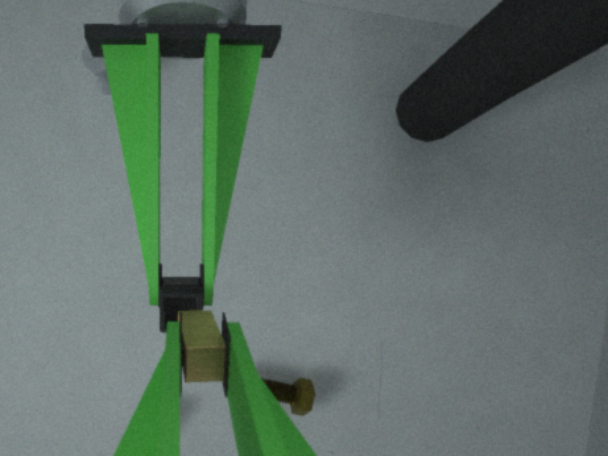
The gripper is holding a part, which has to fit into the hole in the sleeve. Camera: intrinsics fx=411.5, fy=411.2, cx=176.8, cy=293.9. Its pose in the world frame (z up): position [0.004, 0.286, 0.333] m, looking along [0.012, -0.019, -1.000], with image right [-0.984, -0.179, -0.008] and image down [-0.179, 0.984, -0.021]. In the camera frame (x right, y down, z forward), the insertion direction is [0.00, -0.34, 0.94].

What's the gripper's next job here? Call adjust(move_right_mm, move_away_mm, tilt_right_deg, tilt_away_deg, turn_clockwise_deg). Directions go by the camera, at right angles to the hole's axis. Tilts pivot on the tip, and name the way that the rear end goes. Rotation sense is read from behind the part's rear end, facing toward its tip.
adjust(-5.3, -1.7, -5, 0, 0)
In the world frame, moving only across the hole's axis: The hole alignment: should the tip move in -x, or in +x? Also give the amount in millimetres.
+x, 6 mm
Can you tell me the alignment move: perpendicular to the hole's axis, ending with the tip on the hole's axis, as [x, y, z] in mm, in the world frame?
[5.6, -0.3, 0.5]
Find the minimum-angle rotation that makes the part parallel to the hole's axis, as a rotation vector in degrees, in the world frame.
[-1, 4, -2]
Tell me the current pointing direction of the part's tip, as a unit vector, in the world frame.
[0.15, -0.33, -0.93]
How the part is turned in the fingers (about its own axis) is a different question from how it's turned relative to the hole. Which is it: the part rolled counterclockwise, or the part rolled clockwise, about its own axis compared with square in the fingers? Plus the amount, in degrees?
0°
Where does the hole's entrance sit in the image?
(181, 313)
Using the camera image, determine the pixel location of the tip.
(194, 325)
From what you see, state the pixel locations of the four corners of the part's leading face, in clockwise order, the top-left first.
(177, 310), (211, 309), (210, 339), (177, 340)
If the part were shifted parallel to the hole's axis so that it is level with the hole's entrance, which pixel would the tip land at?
(193, 316)
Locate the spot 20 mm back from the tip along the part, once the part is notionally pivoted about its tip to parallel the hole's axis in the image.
(196, 347)
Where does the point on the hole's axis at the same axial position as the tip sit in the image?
(181, 322)
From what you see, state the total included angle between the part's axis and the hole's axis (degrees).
5°
